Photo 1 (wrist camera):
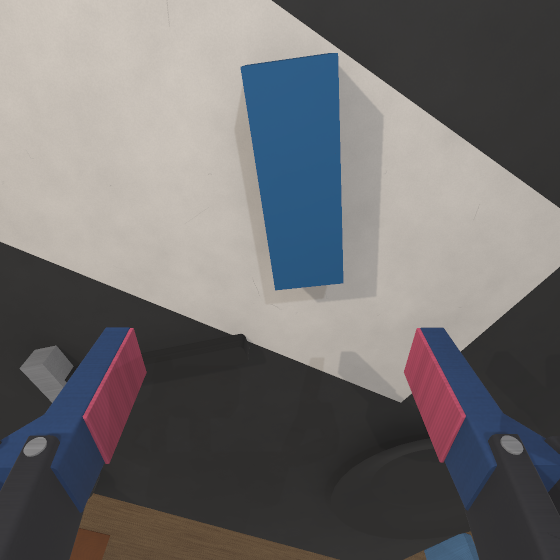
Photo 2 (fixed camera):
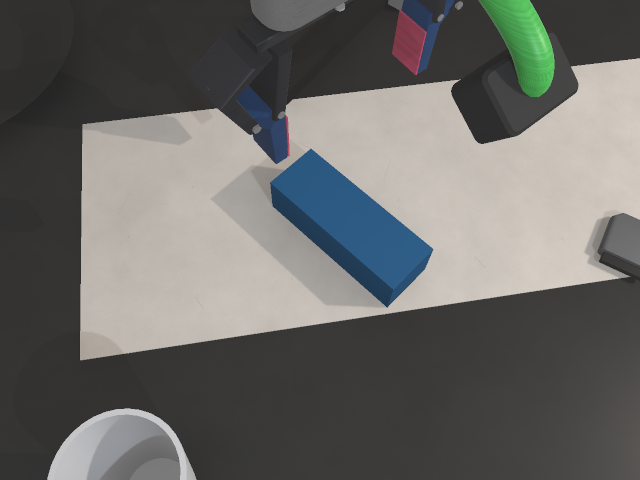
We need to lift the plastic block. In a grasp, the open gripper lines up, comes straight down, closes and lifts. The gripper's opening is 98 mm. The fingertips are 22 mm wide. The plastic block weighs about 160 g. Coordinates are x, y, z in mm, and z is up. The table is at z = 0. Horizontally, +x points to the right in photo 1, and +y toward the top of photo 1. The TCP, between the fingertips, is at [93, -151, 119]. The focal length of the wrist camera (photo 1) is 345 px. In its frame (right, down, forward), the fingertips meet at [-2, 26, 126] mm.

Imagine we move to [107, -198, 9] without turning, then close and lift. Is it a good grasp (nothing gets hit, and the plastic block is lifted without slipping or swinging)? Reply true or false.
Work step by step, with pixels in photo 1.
Open fingertips: [225, 286] and [364, 287]
Their height above the table: 9 mm
Way in: clear.
Between the pads: nothing. They close 4 mm to the side of it.
Answer: false

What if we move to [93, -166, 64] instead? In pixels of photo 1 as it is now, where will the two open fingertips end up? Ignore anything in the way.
[181, 295] and [369, 296]

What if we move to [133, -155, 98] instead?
[252, 321] and [483, 322]
